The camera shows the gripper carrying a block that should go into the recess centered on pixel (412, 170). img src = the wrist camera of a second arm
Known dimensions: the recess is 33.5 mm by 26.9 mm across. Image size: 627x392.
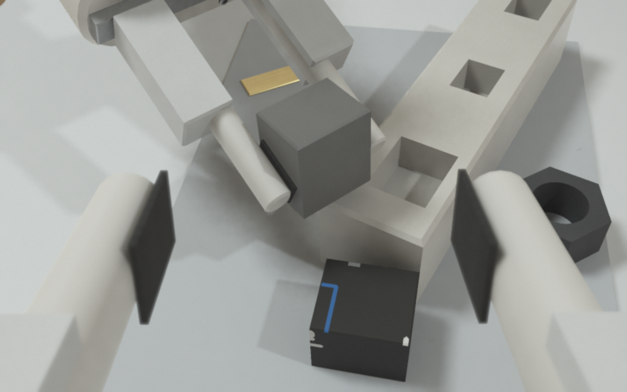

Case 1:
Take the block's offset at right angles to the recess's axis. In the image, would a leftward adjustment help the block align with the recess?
No

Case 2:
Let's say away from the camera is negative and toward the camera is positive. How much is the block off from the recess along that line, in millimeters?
+15.7 mm

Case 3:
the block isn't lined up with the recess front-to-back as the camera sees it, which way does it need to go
back, away from the camera

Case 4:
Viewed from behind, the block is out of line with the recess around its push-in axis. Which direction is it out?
Clockwise

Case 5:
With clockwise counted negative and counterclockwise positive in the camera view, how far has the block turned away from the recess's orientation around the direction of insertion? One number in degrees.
-22°

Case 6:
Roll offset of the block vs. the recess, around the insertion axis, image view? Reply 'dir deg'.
cw 22
